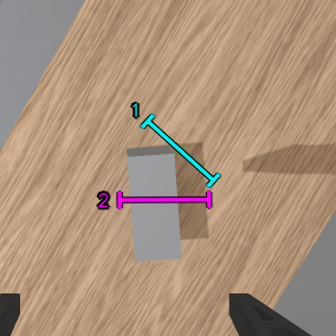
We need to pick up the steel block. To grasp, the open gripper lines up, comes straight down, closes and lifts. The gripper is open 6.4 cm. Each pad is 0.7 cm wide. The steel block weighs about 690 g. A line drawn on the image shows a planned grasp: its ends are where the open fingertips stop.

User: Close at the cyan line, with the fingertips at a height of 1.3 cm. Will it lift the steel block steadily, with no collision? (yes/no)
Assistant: no
